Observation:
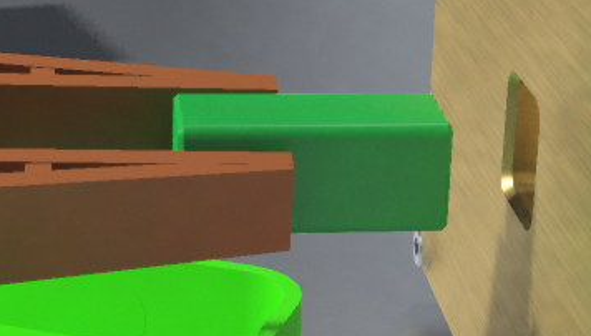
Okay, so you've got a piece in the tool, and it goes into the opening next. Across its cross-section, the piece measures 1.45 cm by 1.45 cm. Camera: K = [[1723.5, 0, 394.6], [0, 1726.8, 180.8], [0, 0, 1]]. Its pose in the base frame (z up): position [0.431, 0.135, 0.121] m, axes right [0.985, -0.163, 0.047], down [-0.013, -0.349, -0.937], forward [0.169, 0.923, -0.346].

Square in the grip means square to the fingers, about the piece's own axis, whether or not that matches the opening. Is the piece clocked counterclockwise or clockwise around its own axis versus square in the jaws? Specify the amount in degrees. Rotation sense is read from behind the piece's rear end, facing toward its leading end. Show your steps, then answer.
Across its leading end, its midline runs from (437, 209) to (443, 111)
Square in the fingers, that would run from (435, 205) to (444, 115)
So it's rolled about 10° counterclockwise
=> 10° counterclockwise

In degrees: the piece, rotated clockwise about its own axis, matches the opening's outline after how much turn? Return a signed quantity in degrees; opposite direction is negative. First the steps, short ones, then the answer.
Across its leading end, its midline runs from (437, 209) to (443, 111)
Matched to the opening, that would run from (437, 209) to (443, 111)
So it's rolled about 0°
=> 0

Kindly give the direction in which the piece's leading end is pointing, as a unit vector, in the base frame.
[1.00, 0.00, 0.00]

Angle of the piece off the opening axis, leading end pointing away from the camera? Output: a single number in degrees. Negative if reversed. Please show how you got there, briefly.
If it were straight, the piece would be seen about 79° from end-on
It's seen about 79° from end-on
Its rear end leans 79 - 79 = 0°
=> 0

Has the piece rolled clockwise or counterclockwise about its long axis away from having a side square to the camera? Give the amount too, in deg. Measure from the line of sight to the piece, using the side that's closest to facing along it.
20° clockwise

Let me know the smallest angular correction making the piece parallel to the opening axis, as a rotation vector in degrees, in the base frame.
[0, 0, 0]

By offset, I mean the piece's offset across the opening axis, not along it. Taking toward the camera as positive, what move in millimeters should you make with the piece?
-2.0 mm
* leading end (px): (440, 160)
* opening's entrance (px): (519, 149)
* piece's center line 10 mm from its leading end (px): (362, 161)
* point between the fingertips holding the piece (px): (282, 160)
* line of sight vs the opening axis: 76°
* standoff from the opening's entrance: 11.0 mm
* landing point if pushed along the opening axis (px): (523, 160)
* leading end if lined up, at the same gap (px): (437, 150)
